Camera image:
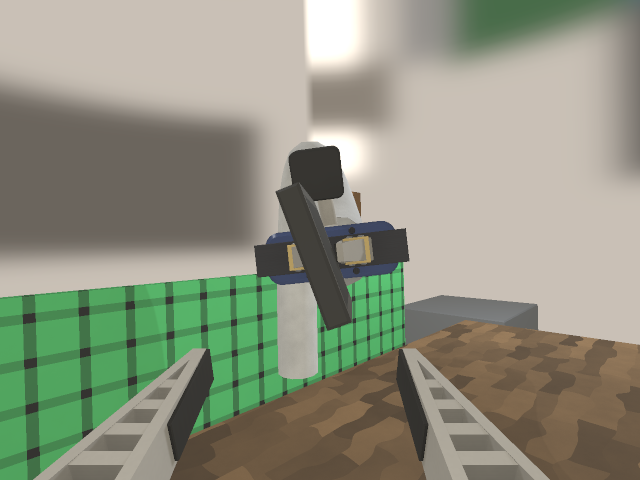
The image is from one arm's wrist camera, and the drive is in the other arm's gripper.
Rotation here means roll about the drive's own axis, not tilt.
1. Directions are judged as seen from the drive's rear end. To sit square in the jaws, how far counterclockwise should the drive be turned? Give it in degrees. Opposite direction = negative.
14
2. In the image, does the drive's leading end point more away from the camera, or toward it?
toward
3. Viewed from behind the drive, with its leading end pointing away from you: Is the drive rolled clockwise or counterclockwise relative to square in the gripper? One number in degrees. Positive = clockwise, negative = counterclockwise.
14
